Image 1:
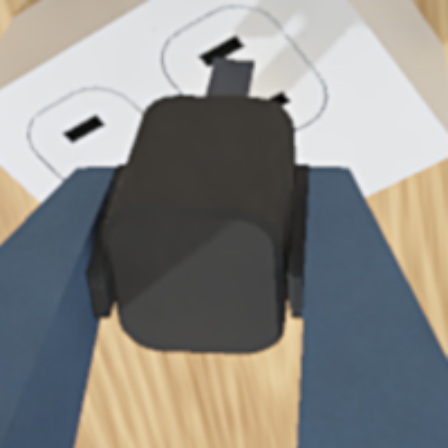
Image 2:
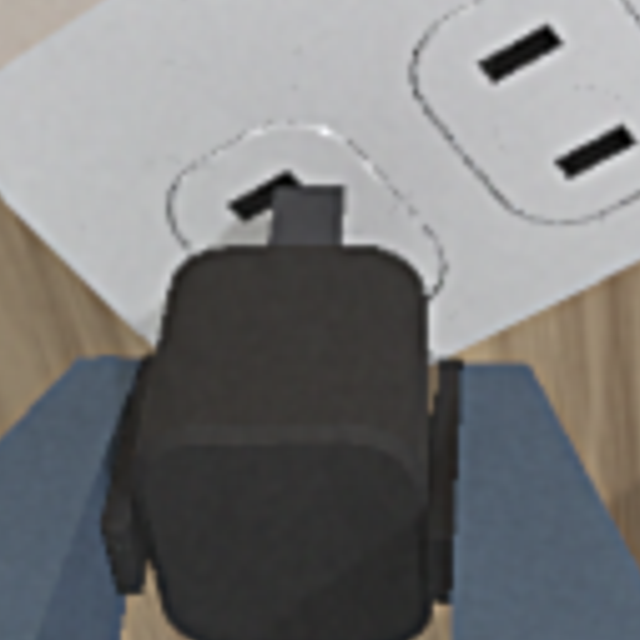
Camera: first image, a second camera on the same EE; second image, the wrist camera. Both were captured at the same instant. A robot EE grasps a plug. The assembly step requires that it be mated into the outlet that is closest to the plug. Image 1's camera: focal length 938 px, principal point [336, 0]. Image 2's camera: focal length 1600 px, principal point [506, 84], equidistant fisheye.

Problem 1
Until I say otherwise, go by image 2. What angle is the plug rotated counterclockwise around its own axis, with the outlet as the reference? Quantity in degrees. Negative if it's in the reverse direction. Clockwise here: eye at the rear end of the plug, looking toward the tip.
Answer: -33

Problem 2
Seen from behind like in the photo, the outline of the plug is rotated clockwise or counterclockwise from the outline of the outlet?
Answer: clockwise

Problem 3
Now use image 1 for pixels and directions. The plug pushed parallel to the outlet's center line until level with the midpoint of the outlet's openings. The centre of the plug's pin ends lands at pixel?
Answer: [238, 85]

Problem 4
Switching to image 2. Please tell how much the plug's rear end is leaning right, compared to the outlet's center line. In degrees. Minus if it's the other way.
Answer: 1

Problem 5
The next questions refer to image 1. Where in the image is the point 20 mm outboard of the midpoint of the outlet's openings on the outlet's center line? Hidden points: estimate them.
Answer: [231, 160]

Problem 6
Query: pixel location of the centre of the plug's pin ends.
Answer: [237, 94]

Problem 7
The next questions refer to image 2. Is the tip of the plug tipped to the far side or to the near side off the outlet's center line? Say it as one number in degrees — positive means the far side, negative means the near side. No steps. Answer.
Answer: 2

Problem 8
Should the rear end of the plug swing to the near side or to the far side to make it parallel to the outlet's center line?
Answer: far side

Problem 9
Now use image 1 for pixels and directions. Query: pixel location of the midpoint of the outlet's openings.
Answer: [245, 79]

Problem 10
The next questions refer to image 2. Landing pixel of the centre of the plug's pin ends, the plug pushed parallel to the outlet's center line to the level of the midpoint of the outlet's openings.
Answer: [317, 230]

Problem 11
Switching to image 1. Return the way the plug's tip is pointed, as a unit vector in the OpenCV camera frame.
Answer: [0.04, -0.52, 0.85]

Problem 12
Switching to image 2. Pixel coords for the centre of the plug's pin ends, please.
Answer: [315, 245]

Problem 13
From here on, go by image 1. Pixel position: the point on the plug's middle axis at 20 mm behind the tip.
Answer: [218, 181]

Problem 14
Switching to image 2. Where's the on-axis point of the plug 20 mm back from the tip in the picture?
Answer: [301, 386]

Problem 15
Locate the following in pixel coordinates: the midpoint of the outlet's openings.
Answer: [306, 241]

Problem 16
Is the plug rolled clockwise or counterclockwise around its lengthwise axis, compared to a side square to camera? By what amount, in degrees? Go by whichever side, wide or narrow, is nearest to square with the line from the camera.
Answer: 8° counterclockwise
